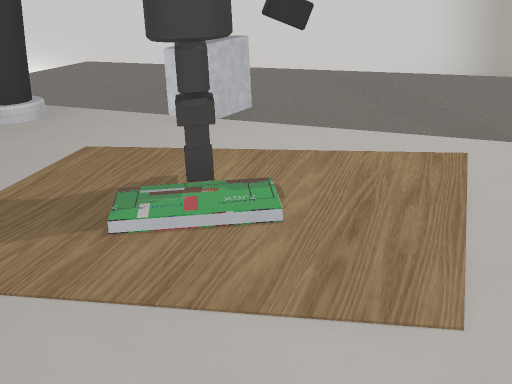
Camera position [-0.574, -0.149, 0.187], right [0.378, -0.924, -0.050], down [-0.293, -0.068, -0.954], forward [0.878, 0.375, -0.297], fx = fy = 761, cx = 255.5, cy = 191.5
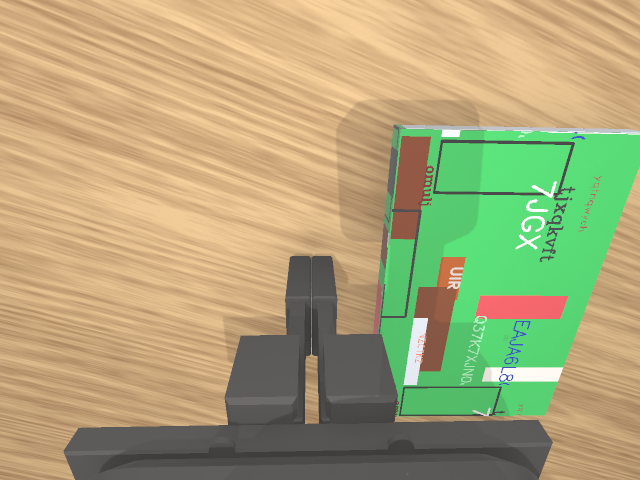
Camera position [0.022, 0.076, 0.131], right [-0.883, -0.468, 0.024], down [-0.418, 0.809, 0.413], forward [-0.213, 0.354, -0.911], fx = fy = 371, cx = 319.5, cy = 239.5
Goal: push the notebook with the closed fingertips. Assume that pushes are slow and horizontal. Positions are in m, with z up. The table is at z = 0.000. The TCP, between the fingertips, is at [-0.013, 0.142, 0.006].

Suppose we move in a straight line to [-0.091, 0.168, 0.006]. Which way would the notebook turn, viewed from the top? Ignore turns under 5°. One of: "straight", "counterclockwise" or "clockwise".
counterclockwise
